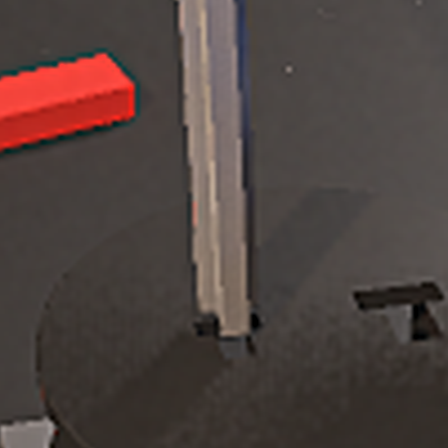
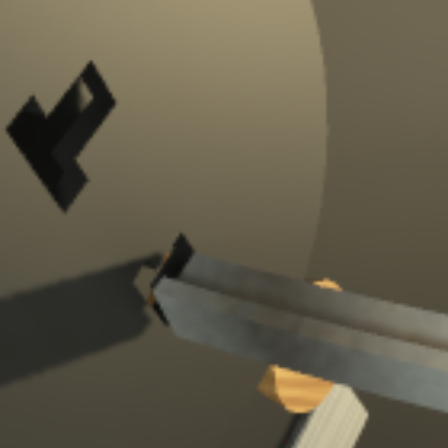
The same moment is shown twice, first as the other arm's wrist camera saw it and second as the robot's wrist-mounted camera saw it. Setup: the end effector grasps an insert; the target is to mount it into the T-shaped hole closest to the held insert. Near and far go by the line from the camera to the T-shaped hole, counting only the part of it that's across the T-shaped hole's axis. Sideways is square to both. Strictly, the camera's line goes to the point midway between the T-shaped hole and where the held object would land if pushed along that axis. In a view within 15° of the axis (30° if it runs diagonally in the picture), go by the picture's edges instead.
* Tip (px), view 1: (231, 318)
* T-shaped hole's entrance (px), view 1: (233, 337)
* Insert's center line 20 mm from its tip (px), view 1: (225, 192)
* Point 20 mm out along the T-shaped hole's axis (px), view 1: (234, 208)
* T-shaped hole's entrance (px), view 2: (169, 274)
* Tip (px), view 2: (180, 287)
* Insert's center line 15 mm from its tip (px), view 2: (301, 321)
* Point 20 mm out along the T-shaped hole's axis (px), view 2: (325, 318)
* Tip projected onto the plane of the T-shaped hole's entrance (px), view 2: (164, 282)
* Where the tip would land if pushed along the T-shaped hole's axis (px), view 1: (231, 331)

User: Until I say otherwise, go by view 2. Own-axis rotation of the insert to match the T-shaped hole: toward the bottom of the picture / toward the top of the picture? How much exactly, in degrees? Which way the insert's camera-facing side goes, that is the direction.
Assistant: Down, 6 degrees

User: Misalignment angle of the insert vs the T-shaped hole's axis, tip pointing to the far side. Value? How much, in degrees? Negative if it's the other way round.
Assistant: -4

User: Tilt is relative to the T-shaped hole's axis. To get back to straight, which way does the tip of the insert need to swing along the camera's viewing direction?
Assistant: Away from the camera

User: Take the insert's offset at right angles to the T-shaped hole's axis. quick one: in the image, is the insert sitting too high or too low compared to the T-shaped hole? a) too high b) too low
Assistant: b

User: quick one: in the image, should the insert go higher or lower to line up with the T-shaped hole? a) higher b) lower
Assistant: a

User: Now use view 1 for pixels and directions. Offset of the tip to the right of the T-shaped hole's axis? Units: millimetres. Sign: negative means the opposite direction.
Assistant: -0.2

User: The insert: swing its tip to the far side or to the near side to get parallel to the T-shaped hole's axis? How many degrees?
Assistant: Near side, 3 degrees

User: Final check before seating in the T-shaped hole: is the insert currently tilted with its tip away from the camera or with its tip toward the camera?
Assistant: It is tilted with its tip 3° away from the camera.
